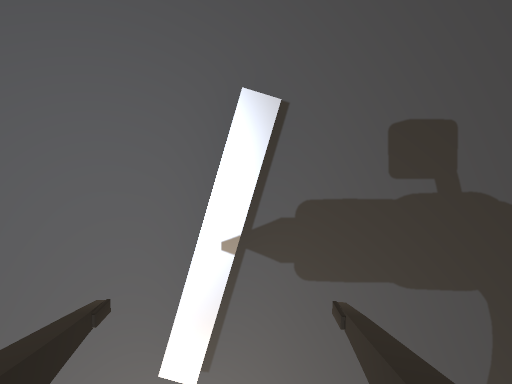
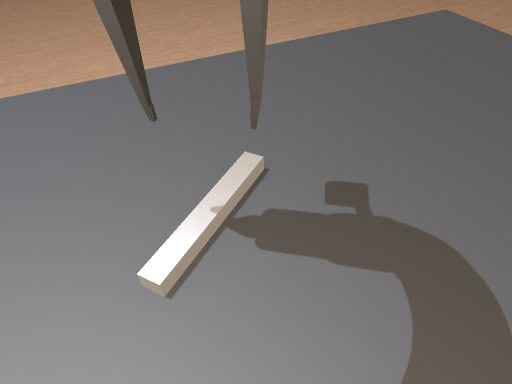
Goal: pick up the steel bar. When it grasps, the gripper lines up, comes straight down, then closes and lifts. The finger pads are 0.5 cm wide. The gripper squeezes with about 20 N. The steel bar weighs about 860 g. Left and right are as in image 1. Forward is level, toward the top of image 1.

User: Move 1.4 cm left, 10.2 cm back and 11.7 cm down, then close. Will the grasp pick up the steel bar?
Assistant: No

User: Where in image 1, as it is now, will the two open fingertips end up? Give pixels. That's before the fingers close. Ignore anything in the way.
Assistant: (153, 382) and (276, 383)

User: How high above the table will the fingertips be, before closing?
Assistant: 1.1 cm

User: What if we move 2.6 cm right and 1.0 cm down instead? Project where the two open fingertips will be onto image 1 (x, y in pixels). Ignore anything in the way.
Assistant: (180, 295) and (386, 297)

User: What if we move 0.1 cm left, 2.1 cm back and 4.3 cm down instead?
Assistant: (139, 314) and (311, 316)
